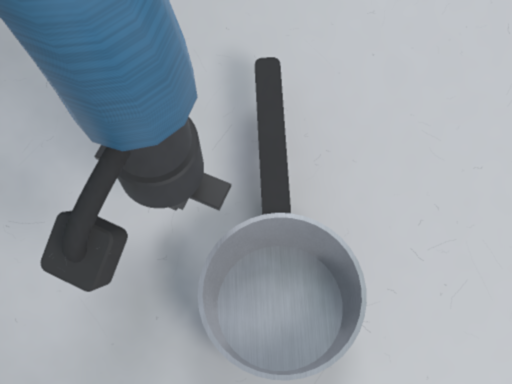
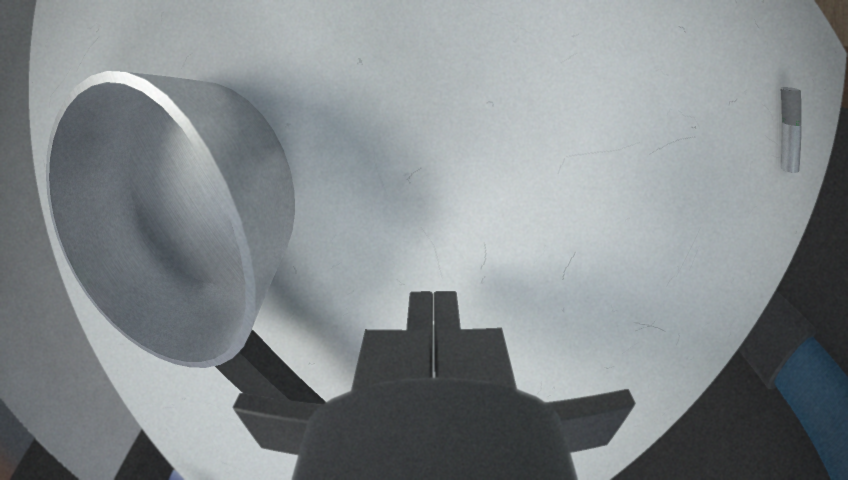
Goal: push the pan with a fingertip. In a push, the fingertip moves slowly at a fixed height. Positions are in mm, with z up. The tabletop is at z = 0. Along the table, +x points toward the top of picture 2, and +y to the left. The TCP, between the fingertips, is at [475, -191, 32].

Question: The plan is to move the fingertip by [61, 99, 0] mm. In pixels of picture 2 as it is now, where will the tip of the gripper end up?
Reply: [165, 159]

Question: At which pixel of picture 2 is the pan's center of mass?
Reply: [186, 231]

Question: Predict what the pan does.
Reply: It slides, and turns counterclockwise by about 45° (seen from above).

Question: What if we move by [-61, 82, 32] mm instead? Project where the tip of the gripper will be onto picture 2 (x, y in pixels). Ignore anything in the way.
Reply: [253, 442]

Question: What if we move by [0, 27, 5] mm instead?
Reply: [356, 316]

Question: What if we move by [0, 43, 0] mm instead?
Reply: [319, 305]
